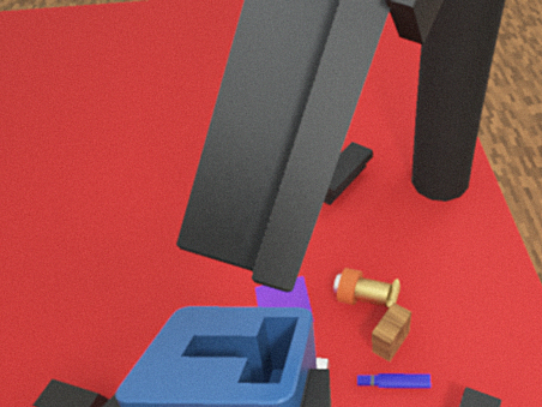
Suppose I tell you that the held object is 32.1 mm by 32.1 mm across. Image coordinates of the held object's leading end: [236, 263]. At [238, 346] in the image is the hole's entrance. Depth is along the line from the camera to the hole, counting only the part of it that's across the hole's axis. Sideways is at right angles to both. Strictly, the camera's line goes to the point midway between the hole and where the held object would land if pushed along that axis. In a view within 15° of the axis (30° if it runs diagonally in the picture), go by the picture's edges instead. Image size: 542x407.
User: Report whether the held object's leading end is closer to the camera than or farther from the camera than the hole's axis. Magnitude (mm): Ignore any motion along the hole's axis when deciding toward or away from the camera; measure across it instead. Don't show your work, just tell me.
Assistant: Farther, 1.3 mm

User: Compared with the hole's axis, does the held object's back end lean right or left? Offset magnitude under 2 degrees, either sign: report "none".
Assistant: Right

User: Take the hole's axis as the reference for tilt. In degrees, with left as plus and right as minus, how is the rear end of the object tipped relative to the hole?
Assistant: -26.1°

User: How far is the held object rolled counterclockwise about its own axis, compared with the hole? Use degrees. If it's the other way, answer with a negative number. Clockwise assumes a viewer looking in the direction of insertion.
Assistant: 9.7

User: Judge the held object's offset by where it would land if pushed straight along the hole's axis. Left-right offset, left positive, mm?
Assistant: -4.2 mm

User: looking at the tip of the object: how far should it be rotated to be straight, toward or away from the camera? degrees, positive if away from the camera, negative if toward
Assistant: +11.3°

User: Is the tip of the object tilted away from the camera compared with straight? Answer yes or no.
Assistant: no

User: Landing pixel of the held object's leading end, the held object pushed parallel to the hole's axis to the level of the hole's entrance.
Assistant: [251, 340]

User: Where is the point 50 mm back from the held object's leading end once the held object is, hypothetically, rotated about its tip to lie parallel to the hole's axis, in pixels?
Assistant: [199, 68]
